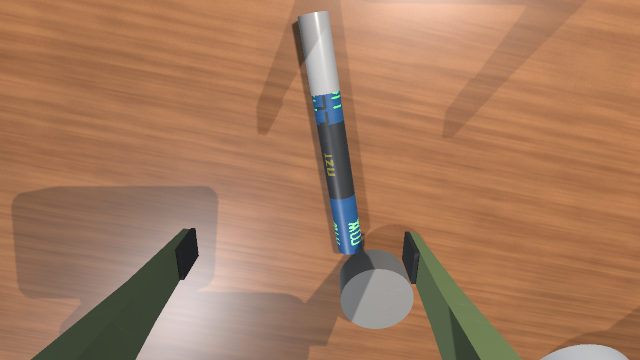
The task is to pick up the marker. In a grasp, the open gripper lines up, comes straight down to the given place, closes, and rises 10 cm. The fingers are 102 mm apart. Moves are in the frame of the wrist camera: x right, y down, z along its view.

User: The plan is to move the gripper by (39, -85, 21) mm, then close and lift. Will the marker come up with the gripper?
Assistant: Yes.

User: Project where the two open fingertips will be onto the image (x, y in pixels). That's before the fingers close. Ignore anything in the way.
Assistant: (280, 81) and (463, 84)

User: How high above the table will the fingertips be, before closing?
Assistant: 5 mm
